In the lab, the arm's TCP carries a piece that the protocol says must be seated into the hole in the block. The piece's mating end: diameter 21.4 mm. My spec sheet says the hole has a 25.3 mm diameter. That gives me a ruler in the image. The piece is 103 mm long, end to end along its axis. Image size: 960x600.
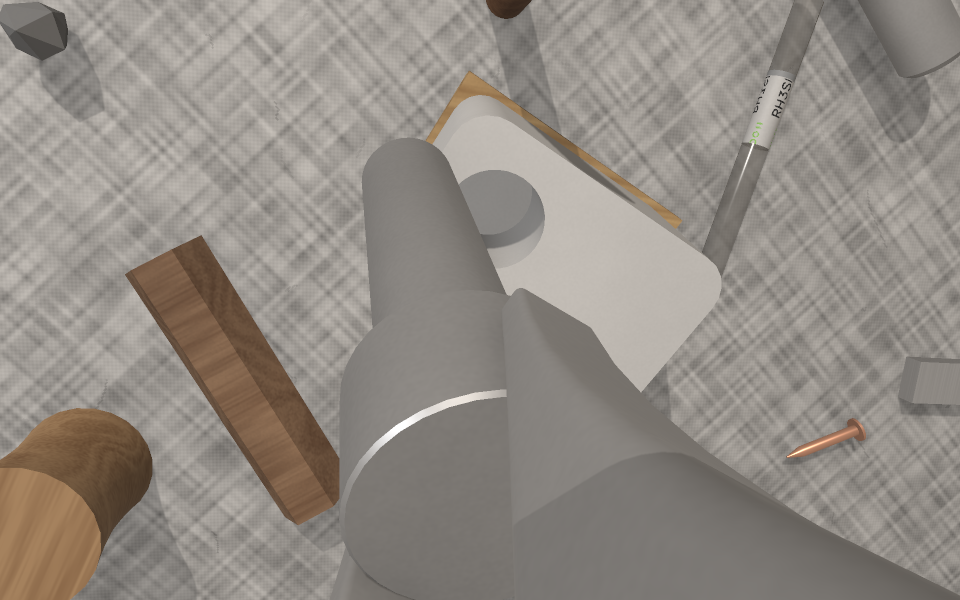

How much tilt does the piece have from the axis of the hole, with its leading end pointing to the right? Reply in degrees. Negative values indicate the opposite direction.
-8
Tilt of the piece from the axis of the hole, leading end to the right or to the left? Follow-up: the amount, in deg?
8° left
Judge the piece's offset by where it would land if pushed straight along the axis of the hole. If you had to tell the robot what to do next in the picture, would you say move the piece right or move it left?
I'd say move it right.
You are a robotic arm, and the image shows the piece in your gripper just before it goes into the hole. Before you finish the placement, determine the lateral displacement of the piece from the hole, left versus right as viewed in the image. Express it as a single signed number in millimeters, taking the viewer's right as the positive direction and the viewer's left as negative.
-20.9 mm
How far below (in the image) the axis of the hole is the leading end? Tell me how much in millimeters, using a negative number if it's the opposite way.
-10.9
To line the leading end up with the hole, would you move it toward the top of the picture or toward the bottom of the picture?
down
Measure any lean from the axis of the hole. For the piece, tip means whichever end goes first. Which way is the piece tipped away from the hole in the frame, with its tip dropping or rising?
rising
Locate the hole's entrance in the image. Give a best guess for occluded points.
(494, 220)
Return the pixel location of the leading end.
(407, 179)
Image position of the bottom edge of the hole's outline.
(493, 268)
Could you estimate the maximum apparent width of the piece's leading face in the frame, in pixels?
73
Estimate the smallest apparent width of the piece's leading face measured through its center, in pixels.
70
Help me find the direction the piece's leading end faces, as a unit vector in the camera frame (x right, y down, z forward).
[-0.18, -0.49, 0.86]
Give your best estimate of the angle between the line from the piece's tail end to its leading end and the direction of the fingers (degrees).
12
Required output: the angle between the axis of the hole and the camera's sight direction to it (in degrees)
15
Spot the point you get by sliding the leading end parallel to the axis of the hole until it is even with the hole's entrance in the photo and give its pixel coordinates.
(408, 177)
